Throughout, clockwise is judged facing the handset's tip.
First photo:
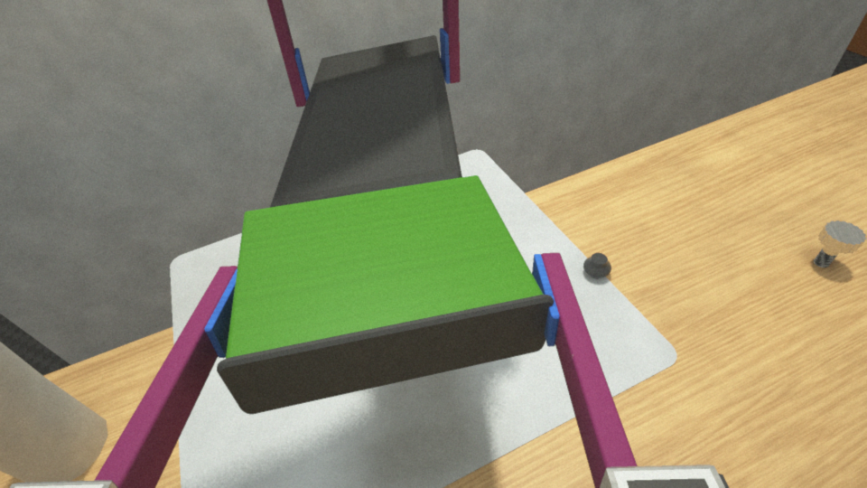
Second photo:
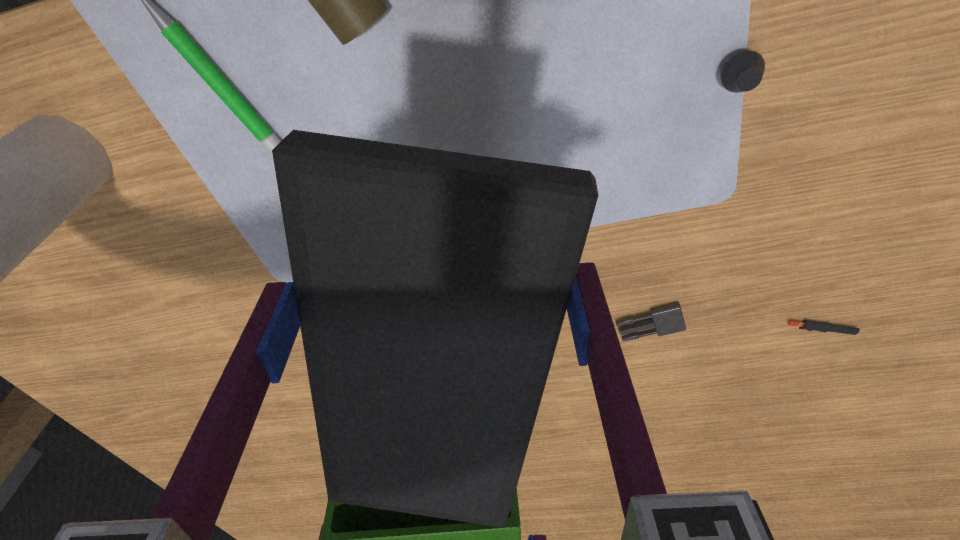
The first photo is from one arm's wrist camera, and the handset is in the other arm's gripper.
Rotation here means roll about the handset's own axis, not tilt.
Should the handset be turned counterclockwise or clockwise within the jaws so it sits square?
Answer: Clockwise
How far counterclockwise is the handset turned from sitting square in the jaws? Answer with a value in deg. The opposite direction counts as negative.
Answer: 7
